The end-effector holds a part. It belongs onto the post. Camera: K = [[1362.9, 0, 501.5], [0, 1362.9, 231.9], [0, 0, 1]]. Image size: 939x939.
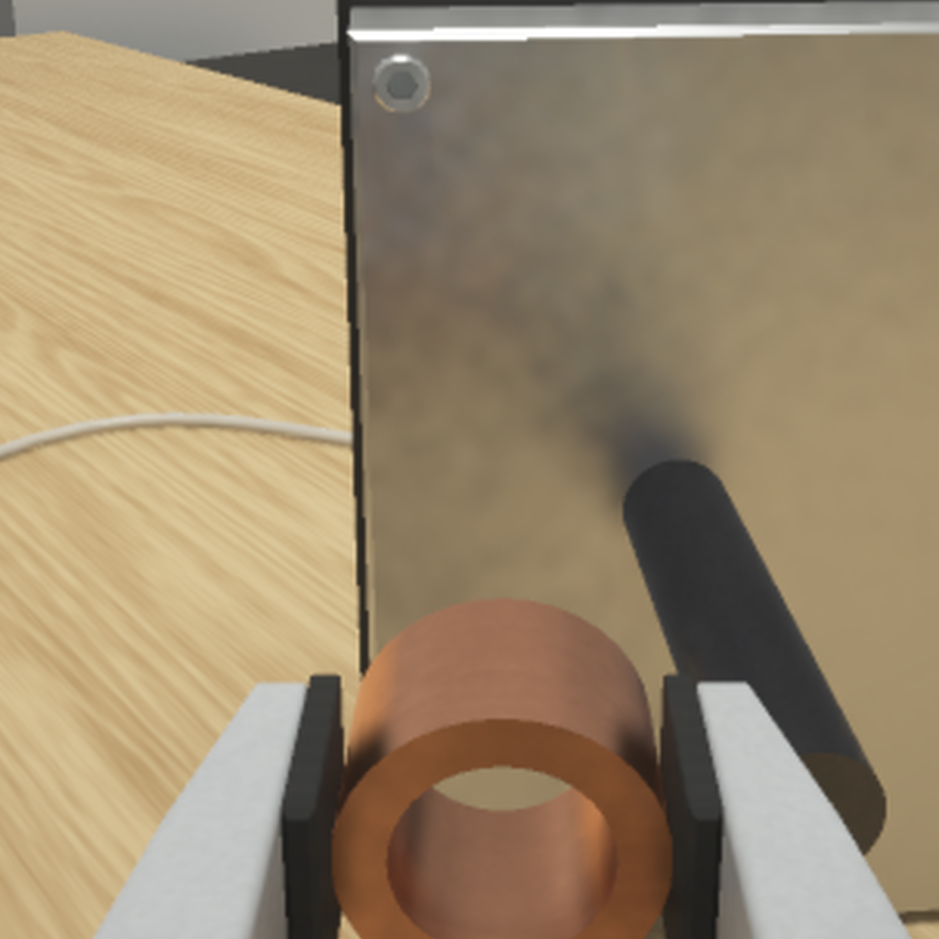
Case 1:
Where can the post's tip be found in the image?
(811, 818)
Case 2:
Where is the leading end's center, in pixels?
(502, 726)
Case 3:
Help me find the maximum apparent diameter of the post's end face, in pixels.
155 px
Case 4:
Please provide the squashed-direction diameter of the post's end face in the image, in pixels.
124 px
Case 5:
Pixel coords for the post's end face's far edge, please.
(827, 877)
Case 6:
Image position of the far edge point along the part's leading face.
(541, 844)
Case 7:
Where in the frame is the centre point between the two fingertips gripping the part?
(502, 771)
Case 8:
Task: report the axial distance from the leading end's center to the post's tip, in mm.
3 mm
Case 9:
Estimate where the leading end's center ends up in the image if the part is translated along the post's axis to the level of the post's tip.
(498, 700)
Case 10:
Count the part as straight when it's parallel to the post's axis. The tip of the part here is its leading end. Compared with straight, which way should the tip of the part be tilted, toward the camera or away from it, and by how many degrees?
Toward the camera, 2°
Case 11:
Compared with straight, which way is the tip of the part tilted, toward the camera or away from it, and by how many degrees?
Away from the camera, 2°
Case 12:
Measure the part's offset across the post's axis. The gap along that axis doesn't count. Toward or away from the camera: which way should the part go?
Away from the camera
